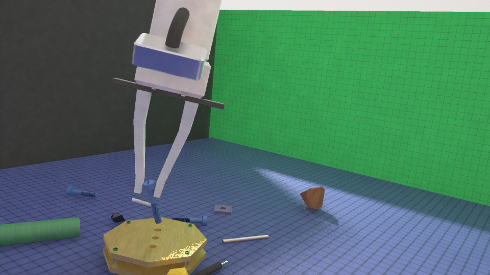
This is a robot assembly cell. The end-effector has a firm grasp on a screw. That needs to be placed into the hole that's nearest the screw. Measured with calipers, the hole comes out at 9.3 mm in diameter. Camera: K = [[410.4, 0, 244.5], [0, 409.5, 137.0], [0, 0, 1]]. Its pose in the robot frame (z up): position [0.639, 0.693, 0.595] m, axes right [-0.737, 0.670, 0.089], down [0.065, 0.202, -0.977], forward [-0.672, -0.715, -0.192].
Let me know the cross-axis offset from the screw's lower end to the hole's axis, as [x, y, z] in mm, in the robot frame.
[2.4, -2.0, 0.0]

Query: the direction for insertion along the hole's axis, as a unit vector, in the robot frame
[0.00, 0.00, -1.00]

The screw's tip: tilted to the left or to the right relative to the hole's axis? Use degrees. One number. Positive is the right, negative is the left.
16

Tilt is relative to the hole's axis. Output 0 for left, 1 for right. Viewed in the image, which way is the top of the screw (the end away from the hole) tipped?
0

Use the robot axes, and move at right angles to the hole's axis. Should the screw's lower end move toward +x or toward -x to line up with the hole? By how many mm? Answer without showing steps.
+x, 2 mm

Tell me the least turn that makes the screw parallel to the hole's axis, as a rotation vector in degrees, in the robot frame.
[-6, -15, 0]

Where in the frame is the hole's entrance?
[155, 237]

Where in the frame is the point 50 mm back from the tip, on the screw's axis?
[149, 185]

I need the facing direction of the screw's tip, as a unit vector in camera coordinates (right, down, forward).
[0.17, 0.95, 0.27]

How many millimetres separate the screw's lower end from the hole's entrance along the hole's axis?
21 mm

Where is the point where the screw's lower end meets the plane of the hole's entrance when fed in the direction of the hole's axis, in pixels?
[157, 238]

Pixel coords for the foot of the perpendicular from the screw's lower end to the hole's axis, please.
[156, 222]
